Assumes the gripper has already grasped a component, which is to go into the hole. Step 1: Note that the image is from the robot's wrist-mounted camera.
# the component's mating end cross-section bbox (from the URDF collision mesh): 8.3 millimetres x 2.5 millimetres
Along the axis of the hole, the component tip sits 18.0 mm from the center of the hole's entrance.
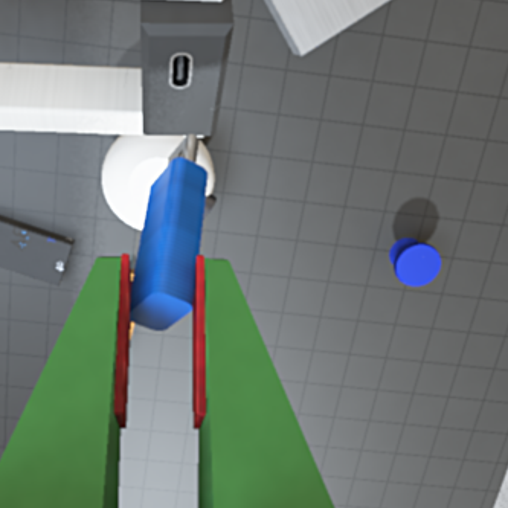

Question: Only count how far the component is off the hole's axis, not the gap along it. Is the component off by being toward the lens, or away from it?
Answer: Toward the lens, 1.2 mm.

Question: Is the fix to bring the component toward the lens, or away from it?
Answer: Away from the lens, 1.2 mm.

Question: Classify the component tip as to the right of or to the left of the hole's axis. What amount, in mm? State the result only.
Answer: 0.2 mm left

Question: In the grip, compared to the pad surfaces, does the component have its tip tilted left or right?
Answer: Right

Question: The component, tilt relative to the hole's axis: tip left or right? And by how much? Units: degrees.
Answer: 8.0° right

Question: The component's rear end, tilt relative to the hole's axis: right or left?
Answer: Left

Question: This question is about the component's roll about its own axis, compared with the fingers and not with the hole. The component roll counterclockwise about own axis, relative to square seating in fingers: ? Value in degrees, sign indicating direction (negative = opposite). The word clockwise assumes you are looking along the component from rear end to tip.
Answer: -28.2

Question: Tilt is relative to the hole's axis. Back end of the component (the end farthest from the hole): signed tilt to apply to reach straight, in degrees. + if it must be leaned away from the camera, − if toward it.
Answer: 11.7°

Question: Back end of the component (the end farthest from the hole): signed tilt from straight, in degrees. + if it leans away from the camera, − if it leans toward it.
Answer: -11.7°

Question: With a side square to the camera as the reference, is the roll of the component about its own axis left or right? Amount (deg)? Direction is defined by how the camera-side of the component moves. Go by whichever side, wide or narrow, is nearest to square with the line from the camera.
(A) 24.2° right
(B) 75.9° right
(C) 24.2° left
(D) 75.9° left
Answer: A

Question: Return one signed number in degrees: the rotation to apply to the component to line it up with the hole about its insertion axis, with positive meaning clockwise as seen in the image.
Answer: -27.0

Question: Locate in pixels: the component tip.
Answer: (183, 148)

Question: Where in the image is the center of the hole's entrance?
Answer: (180, 71)

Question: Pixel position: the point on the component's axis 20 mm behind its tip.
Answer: (169, 241)

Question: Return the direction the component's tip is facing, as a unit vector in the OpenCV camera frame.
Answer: [0.11, -0.80, 0.59]

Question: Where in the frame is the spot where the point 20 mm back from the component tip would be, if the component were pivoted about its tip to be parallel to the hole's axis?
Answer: (188, 254)

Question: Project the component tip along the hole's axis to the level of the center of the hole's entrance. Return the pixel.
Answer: (179, 66)
